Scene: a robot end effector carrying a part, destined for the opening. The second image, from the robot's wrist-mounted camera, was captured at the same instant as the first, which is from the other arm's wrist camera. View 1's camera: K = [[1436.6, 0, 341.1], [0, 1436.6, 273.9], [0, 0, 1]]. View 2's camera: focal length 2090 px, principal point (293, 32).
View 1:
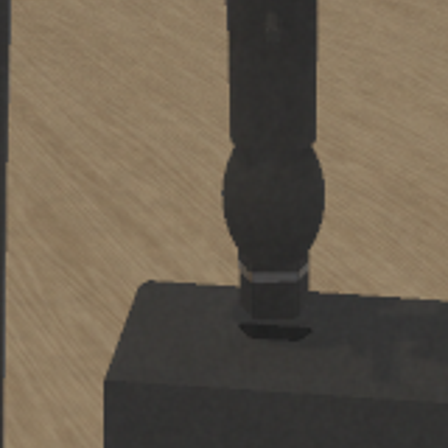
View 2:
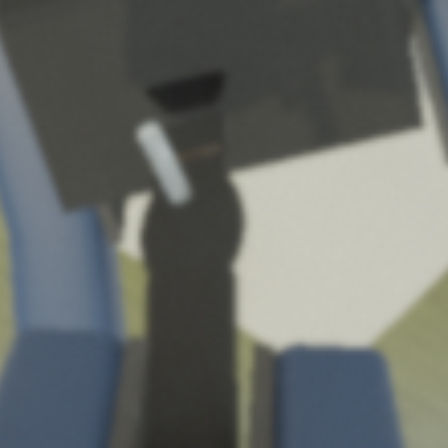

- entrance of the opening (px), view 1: (274, 332)
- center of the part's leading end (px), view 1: (274, 311)
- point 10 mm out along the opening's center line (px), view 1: (279, 243)
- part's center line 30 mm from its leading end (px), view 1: (272, 37)
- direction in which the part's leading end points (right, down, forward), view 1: [-0.02, 0.83, 0.55]
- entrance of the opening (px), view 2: (188, 93)
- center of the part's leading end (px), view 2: (193, 130)
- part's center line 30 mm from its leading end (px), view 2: (190, 368)
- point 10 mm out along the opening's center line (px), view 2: (186, 148)
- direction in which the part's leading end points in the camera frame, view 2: [-0.03, -0.63, 0.78]
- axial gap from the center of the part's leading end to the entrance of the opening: 0.33 cm
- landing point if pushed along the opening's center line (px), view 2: (193, 112)
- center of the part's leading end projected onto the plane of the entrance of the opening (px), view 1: (273, 341)
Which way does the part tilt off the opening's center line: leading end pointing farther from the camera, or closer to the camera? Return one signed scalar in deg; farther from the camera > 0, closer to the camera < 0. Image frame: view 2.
-10.5
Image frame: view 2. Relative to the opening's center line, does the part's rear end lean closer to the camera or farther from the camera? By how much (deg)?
farther, 10.5 deg
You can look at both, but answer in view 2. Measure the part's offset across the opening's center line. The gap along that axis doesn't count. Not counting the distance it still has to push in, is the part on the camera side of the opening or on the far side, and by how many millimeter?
On the far side, 2.0 mm.
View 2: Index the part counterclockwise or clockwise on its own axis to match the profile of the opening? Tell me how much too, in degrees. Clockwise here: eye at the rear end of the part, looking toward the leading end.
clockwise, 4.1 deg
